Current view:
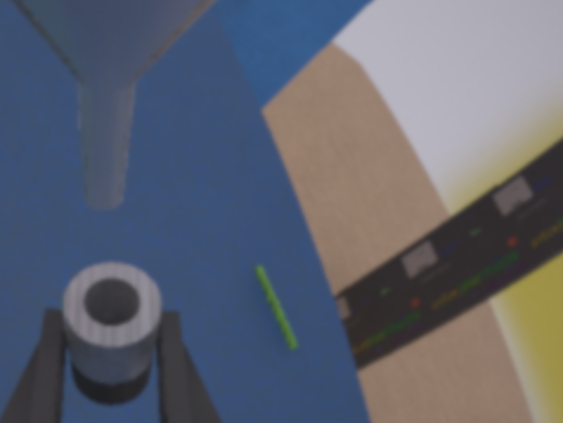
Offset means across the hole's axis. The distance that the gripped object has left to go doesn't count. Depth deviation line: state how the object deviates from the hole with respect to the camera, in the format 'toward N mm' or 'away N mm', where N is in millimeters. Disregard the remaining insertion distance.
away 14 mm

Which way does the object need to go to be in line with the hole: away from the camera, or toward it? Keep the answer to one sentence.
It needs to go toward the camera.

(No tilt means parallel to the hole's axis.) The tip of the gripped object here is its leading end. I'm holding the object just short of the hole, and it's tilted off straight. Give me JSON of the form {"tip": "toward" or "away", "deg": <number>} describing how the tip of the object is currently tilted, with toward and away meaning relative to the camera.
{"tip": "toward", "deg": 7.7}

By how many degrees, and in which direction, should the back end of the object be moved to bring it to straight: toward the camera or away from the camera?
7.7°, toward the camera

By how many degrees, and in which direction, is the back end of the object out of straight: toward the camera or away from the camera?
7.7°, away from the camera

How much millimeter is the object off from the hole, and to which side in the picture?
2 mm to the left

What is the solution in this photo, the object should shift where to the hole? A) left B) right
B
